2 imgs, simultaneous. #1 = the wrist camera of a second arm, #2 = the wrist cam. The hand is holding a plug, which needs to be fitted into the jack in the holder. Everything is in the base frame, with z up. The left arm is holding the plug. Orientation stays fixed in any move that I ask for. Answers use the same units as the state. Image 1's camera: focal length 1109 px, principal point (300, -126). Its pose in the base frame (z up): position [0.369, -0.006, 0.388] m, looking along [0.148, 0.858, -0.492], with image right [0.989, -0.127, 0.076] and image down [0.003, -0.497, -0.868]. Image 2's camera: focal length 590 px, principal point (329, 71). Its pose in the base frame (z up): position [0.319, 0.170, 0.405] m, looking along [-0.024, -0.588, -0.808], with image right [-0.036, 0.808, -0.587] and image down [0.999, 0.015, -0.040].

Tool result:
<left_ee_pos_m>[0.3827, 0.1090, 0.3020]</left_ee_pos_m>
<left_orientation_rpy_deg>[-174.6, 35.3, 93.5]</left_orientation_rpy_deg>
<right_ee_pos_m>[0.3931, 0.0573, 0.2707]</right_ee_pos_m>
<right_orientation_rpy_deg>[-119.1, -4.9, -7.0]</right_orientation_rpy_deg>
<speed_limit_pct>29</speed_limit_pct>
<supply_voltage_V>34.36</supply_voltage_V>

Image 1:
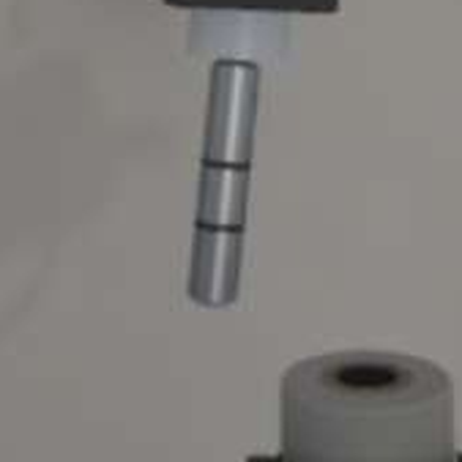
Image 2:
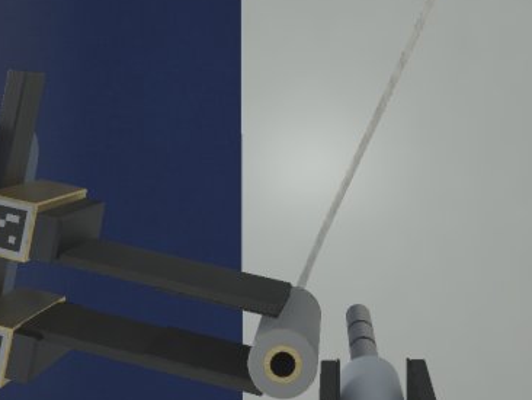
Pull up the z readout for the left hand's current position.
0.3020

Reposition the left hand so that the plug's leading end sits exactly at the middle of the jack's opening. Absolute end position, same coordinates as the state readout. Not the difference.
[0.3981, 0.0914, 0.3105]

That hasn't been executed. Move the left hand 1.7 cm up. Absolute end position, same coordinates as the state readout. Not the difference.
[0.3827, 0.1090, 0.3190]
